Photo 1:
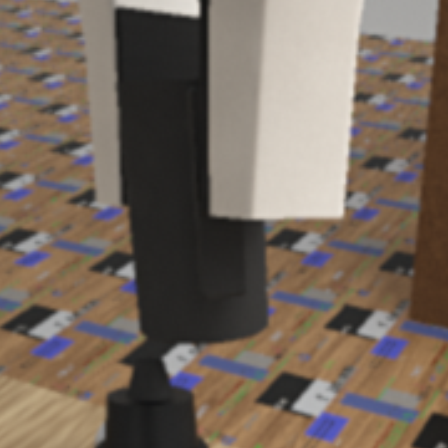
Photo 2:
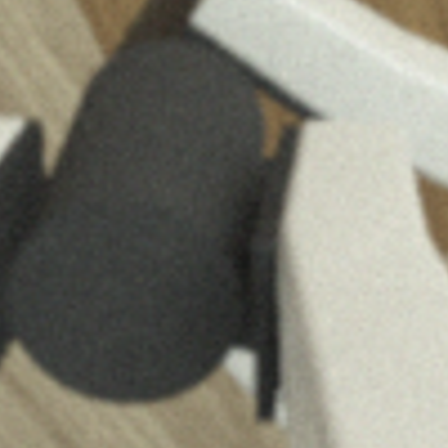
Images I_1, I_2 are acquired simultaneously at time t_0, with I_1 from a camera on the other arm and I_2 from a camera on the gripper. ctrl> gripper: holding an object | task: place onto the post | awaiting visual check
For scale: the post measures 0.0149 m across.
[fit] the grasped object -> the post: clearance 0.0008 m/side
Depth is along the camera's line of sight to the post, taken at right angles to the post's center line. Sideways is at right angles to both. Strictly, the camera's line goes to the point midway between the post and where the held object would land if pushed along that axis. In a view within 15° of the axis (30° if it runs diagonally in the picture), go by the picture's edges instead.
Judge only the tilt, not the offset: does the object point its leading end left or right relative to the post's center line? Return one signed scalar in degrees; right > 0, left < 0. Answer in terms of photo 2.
-4
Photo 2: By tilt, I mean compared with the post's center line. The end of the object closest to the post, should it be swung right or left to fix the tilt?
It should be swung right.
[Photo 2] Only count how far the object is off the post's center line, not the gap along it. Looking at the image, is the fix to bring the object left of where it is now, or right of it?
The fix is to bring it left.
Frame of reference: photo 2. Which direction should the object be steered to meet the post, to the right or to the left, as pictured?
It should be steered to the left.
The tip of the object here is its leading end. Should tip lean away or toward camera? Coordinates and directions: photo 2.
away
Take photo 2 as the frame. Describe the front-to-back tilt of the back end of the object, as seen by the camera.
Leaning away from the camera
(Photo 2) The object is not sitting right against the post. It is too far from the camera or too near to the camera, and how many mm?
Too near to the camera, by 8.4 mm.
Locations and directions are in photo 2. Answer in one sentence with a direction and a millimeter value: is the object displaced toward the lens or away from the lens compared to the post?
It is displaced 8.4 mm toward the lens.
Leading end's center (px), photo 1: (204, 327)
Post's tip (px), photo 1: (149, 360)
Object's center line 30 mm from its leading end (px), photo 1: (190, 118)
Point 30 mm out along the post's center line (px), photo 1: (143, 156)
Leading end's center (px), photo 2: (171, 127)
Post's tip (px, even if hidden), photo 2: (134, 170)
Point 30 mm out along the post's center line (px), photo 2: (75, 292)
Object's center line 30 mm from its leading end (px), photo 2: (133, 275)
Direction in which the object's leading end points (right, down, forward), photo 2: [-0.02, -0.36, 0.93]
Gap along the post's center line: 5.3 mm
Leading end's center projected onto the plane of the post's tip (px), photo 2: (179, 110)
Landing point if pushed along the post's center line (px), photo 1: (205, 361)
